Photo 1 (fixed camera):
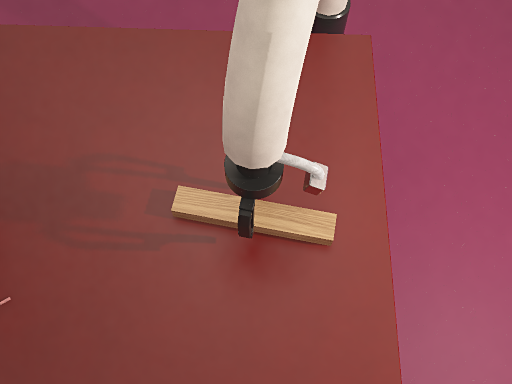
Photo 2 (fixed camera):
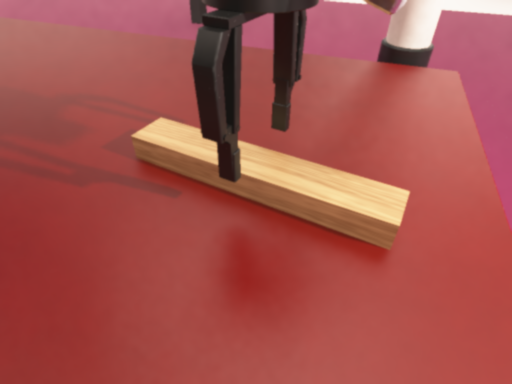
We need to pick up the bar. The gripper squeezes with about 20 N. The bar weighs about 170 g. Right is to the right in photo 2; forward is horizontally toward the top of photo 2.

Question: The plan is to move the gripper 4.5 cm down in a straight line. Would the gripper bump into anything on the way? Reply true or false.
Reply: true
